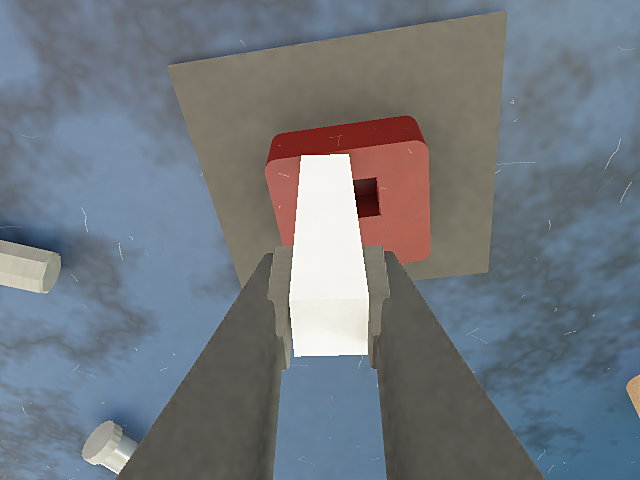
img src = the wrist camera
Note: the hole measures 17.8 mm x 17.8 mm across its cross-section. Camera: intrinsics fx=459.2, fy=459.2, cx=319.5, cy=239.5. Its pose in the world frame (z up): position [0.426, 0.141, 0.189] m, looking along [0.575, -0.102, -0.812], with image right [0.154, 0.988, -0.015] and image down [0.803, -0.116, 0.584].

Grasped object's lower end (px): (325, 176)
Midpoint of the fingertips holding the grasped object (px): (328, 262)
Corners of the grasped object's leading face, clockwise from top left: (301, 155), (348, 154), (348, 196), (303, 198)
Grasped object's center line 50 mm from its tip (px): (327, 253)
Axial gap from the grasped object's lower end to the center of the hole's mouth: 8.8 mm
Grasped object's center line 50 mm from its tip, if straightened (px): (324, 260)
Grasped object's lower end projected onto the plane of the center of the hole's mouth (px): (325, 165)
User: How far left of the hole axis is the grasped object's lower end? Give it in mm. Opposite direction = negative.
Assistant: 11.4
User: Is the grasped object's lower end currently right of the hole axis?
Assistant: No
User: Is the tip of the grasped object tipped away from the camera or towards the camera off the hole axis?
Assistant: Away
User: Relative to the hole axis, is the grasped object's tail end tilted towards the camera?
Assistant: Yes
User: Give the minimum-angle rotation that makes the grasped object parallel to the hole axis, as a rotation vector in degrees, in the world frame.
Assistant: [1, 3, 0]
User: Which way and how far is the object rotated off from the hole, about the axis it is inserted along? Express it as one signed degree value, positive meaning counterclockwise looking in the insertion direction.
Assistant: -7°
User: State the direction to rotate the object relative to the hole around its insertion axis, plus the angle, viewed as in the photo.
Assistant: counterclockwise, 7°
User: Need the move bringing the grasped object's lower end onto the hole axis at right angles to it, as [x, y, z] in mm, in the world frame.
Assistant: [17.1, 10.0, 0.0]
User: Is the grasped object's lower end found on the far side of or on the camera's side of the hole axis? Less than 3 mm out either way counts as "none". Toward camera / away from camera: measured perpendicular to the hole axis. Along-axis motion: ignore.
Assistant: Camera's side
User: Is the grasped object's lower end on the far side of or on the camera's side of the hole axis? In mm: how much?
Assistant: Camera's side, 16.2 mm
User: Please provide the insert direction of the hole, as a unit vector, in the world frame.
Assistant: [0.00, 0.00, -1.00]
